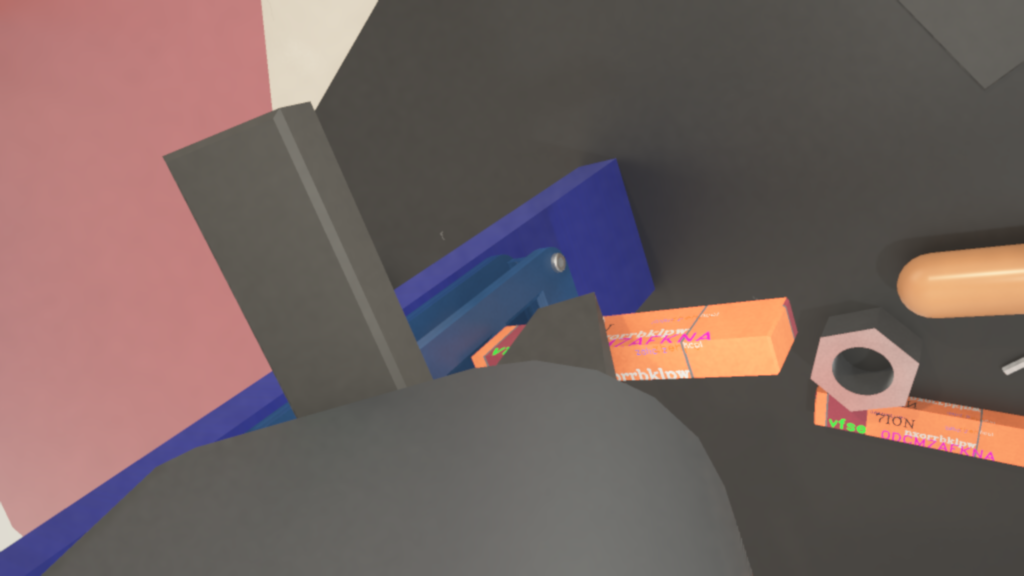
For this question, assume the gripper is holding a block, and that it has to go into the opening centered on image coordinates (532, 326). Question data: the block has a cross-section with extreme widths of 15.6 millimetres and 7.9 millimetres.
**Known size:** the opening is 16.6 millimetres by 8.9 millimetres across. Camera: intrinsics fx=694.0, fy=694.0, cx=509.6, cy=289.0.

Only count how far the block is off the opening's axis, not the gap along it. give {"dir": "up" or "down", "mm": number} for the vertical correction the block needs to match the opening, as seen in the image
{"dir": "up", "mm": 7}
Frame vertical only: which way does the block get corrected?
Toward the top
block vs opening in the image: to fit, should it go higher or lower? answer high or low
high
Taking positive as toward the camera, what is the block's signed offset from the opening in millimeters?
+20 mm
